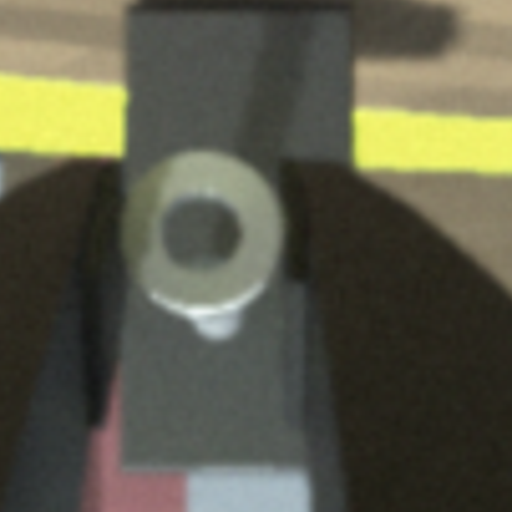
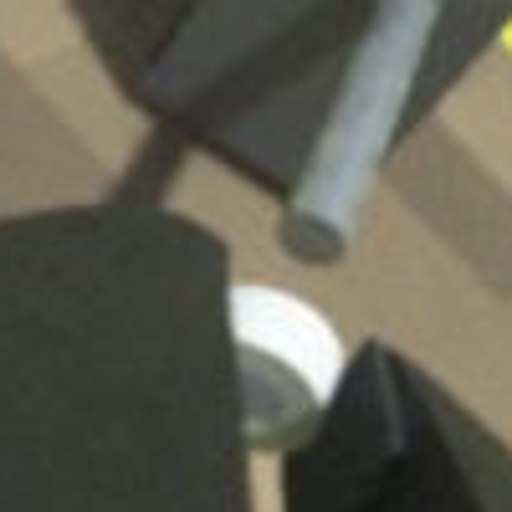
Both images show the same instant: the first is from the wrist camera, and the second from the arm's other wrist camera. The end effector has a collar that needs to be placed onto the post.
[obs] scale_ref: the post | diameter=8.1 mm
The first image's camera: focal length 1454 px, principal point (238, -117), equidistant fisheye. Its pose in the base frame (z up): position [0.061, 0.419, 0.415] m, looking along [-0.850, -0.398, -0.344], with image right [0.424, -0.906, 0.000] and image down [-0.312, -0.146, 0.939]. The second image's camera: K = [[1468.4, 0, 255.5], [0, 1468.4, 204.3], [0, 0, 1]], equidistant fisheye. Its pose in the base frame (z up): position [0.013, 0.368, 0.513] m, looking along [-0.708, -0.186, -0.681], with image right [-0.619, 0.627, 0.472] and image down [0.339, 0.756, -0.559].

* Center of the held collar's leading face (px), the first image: (202, 238)
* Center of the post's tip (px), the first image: (211, 286)
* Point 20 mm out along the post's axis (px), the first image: (208, 273)
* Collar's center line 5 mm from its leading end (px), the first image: (201, 233)
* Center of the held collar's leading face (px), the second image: (262, 345)
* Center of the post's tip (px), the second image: (310, 240)
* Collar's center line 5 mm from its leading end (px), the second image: (248, 378)
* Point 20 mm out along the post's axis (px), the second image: (258, 366)
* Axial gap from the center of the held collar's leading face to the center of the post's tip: 13 mm
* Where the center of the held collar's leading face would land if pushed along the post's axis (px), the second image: (295, 266)
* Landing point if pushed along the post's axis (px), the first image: (205, 249)
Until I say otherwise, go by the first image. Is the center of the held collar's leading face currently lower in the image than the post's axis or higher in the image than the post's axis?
Higher
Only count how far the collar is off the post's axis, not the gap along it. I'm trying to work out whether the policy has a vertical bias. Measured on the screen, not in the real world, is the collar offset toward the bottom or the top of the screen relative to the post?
Top
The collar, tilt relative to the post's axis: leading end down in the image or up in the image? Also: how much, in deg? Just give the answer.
0°
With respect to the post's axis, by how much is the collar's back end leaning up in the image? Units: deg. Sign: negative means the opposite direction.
0
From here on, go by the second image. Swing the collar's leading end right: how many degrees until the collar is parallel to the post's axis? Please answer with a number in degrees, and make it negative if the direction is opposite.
0
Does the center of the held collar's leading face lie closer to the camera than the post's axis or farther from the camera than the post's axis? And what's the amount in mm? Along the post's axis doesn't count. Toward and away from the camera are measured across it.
Farther, 5 mm
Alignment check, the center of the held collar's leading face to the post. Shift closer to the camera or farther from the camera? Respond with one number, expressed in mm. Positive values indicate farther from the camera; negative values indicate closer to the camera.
-5
